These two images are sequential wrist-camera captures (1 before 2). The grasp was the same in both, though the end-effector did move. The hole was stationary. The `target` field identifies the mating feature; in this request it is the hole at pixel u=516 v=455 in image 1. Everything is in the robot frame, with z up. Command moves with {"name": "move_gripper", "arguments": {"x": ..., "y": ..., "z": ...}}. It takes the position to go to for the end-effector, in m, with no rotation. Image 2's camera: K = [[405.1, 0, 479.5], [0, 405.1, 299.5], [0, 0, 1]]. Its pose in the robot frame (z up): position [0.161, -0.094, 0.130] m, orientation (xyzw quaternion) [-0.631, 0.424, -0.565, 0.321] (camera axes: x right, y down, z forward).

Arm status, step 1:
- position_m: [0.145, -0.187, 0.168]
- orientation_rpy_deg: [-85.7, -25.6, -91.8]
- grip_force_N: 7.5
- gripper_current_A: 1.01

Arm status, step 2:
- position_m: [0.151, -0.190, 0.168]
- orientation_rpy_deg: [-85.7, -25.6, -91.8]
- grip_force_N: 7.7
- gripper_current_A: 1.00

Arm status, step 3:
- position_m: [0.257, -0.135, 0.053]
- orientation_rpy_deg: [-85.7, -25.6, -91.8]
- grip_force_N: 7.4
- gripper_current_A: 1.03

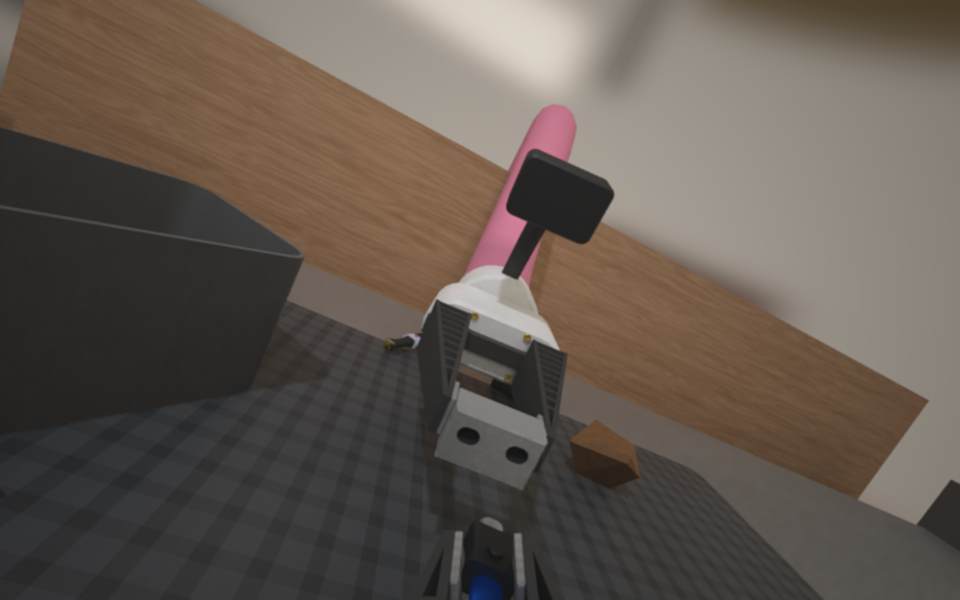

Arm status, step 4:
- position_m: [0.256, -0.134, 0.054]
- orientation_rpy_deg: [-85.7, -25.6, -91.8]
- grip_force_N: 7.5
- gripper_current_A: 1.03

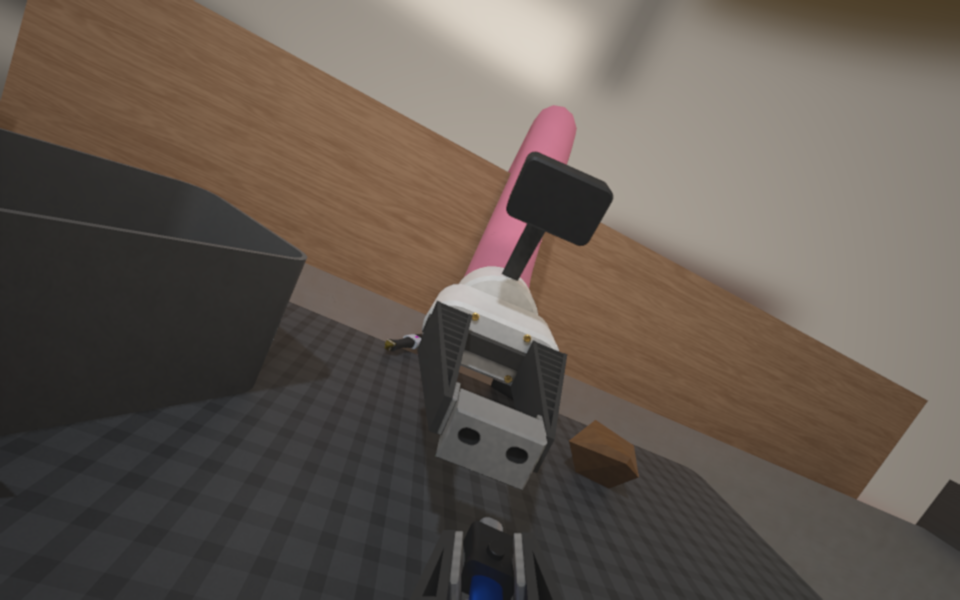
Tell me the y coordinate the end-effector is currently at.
-0.134
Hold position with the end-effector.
{"name": "move_gripper", "arguments": {"x": 0.256, "y": -0.134, "z": 0.054}}
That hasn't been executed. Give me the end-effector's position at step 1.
[0.145, -0.187, 0.168]
